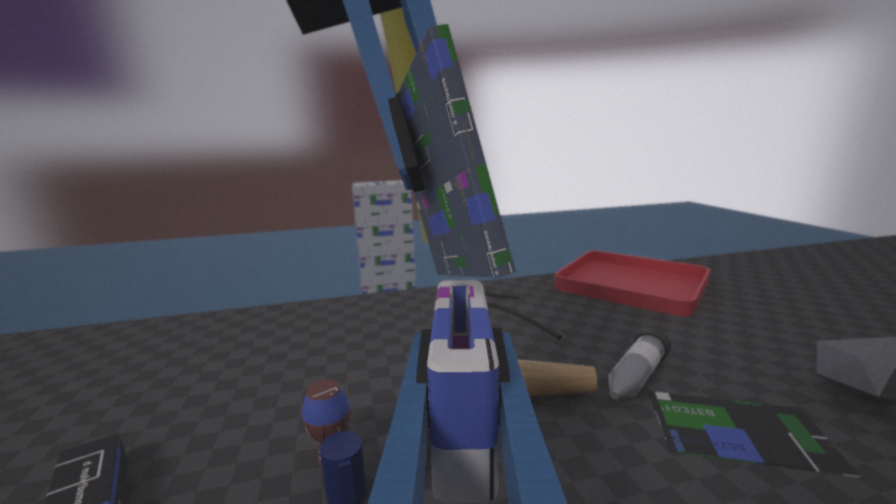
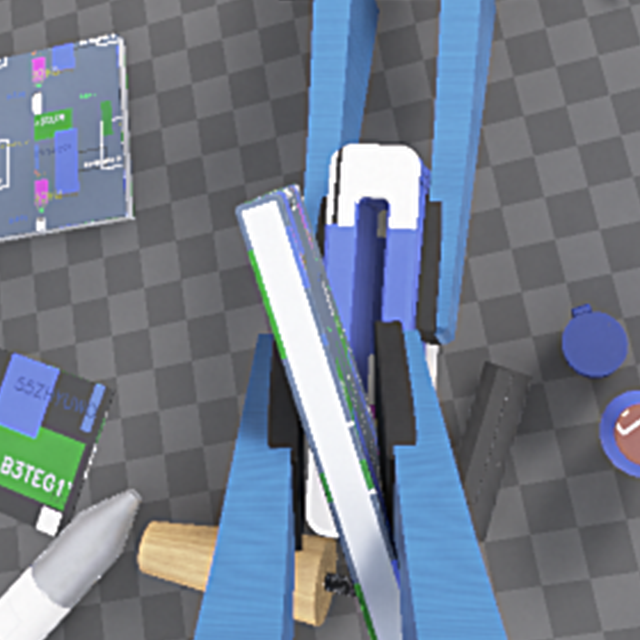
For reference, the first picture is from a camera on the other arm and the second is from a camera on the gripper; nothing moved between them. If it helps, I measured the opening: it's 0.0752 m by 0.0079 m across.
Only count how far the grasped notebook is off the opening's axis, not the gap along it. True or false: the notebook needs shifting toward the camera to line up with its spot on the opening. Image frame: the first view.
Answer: False
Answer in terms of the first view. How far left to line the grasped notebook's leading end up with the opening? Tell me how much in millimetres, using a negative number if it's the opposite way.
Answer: 4
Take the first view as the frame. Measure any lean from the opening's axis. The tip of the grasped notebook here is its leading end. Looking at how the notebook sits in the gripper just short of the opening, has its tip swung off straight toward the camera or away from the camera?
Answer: Its tip has swung 9° toward the camera.
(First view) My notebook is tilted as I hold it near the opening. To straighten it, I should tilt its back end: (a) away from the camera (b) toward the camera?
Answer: b
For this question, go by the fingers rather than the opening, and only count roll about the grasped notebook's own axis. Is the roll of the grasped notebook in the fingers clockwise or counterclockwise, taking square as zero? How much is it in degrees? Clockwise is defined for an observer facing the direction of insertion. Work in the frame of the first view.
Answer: Counterclockwise, 16°
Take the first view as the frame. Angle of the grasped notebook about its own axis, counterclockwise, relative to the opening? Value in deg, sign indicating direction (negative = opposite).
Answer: 21
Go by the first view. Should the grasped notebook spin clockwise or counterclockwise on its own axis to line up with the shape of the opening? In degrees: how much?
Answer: Clockwise, 21°
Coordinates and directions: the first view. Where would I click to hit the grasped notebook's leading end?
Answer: (469, 273)
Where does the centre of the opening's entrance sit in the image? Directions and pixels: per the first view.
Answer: (460, 309)
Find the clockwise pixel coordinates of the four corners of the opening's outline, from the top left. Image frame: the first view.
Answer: (451, 284), (467, 283), (472, 348), (449, 348)
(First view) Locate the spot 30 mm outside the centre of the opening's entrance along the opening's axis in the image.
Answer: (458, 241)
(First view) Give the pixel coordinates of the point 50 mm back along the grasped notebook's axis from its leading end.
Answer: (436, 157)
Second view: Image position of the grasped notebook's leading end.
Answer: (331, 339)
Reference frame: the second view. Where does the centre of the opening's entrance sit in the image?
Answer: (363, 346)
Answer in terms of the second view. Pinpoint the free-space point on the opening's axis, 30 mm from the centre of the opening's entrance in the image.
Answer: (334, 346)
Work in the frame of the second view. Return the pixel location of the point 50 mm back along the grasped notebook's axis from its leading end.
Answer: (332, 388)
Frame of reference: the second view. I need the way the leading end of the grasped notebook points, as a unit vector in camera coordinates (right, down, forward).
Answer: [0.01, 0.02, 1.00]
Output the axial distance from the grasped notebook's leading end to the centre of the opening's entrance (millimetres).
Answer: 17 mm
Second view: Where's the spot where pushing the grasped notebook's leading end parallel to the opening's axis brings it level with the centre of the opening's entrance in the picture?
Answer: (347, 339)
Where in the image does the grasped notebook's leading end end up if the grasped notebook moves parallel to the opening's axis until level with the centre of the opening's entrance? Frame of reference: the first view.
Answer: (469, 310)
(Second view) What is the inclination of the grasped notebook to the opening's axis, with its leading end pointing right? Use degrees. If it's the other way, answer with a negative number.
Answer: -14
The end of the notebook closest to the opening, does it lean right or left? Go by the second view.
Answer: It leans left.
